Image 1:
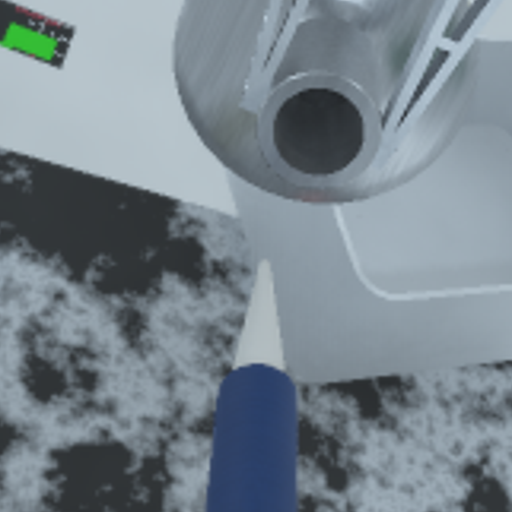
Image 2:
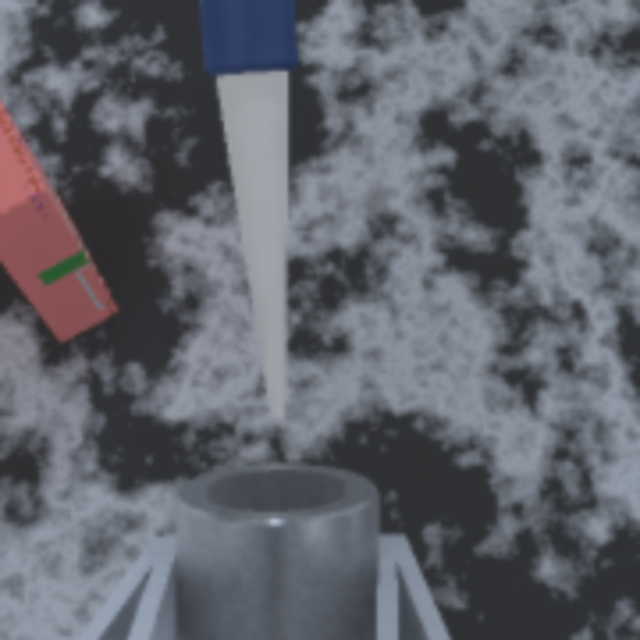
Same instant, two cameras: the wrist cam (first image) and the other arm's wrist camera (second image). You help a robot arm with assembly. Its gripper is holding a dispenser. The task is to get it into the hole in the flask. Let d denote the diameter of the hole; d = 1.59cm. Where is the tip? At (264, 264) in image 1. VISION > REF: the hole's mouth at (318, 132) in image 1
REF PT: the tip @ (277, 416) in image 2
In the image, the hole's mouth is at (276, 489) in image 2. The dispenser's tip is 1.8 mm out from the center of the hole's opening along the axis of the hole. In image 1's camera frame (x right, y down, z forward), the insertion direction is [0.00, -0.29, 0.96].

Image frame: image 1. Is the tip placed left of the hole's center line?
Yes
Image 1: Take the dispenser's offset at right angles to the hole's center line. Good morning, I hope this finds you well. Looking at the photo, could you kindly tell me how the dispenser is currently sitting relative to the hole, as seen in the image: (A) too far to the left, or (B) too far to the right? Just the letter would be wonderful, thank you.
A
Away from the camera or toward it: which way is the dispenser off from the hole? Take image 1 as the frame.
away
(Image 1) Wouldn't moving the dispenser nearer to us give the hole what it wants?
Yes
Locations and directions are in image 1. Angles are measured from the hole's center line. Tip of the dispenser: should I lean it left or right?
Right.
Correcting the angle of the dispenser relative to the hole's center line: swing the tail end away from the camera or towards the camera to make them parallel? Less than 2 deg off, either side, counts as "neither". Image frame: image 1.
Towards
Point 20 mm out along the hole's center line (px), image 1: (314, 169)
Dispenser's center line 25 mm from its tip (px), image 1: (260, 334)
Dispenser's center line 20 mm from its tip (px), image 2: (265, 255)
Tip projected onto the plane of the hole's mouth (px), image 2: (278, 431)
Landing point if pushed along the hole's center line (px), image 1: (265, 260)
